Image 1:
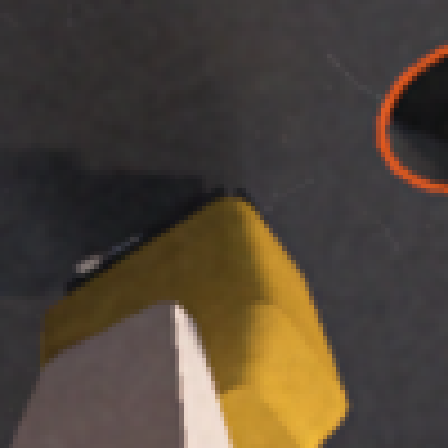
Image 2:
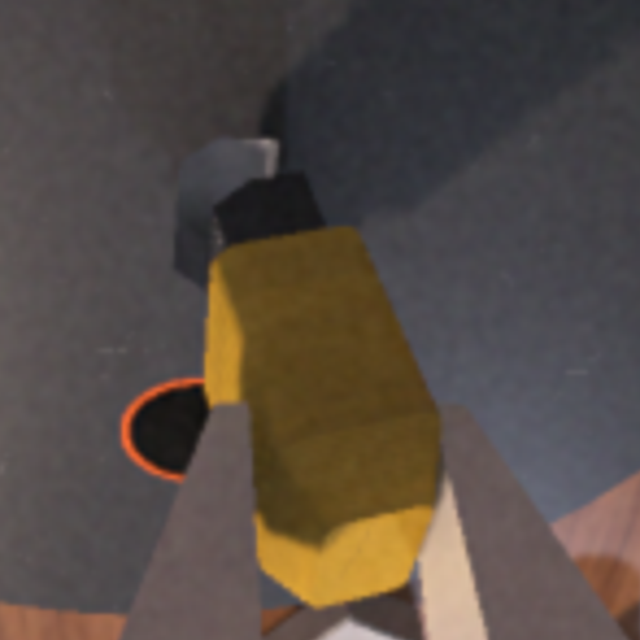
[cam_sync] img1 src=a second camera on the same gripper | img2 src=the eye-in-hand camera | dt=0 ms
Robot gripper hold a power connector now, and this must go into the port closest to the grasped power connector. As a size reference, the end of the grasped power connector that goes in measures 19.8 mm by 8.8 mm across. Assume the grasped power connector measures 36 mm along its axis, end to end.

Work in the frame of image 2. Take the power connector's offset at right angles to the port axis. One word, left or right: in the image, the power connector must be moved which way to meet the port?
left

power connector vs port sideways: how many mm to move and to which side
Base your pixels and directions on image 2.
2.9 mm, left

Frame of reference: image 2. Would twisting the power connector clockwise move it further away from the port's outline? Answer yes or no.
No

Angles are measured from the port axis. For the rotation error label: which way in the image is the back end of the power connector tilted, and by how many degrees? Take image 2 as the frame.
Right, 14°

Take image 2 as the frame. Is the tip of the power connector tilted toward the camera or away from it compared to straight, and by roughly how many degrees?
Toward the camera, 10°

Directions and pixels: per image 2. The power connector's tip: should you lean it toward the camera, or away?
away

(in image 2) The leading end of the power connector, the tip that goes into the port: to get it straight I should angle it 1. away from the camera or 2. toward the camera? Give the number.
1
